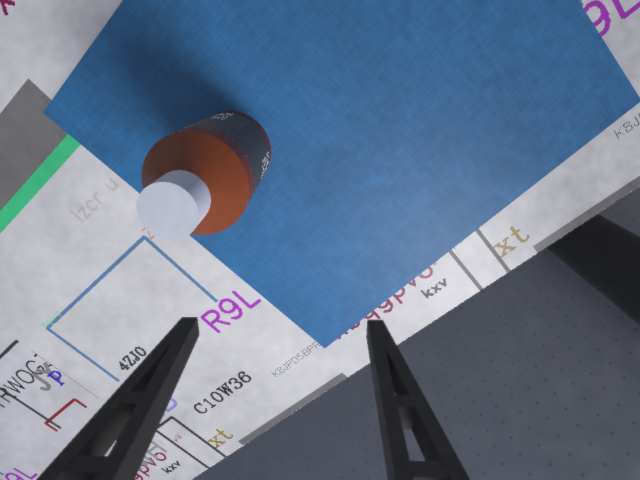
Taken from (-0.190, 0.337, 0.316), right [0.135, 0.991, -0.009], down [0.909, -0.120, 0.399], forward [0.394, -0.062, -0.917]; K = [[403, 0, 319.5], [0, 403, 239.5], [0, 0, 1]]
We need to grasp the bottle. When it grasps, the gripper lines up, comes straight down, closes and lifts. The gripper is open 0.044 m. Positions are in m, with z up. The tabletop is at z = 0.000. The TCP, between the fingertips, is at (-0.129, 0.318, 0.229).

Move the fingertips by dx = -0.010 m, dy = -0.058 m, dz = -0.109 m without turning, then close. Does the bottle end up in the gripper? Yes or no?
Yes

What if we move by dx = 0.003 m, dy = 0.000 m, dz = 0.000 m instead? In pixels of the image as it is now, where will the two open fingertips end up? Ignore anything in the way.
(201, 335) and (367, 338)

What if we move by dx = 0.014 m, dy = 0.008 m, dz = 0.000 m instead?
(239, 365) and (400, 368)

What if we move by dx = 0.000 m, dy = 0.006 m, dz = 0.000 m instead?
(222, 321) and (390, 323)

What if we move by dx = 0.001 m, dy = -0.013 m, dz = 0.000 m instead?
(149, 333) and (316, 335)

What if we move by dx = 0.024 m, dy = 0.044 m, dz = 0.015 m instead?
(381, 424) and (561, 427)

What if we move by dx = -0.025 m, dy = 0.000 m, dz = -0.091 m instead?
(242, 158) and (341, 159)

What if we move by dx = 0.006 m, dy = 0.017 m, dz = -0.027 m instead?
(278, 285) and (413, 287)
